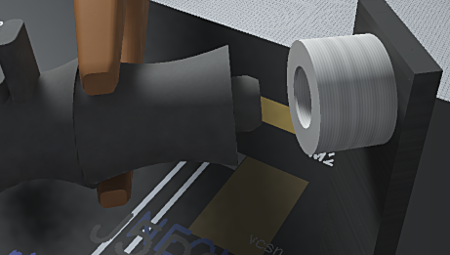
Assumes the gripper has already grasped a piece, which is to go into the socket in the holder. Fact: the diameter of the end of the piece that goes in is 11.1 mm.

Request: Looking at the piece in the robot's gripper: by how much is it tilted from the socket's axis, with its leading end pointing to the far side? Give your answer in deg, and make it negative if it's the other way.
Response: -9

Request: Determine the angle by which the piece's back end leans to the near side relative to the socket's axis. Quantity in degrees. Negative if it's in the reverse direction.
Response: -9

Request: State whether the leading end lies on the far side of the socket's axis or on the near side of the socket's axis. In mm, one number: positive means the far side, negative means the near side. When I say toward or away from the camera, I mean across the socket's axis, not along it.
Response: 2.3

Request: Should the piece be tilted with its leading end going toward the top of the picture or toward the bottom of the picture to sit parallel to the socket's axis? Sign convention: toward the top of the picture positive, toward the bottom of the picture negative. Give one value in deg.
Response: 1

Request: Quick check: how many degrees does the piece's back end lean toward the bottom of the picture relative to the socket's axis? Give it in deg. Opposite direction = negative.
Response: -1

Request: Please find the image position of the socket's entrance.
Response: (302, 96)

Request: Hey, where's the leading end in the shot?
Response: (259, 101)

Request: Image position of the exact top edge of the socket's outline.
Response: (298, 68)

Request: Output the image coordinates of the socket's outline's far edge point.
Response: (294, 97)

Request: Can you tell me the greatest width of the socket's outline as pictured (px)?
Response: 58

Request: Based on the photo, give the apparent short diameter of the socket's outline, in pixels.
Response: 15

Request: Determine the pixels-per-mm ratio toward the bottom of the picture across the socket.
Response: 5.0

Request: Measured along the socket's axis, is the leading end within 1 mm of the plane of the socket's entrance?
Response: No

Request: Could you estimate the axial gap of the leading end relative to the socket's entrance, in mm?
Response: 8.3

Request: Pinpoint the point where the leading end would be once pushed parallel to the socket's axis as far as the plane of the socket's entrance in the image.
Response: (299, 97)
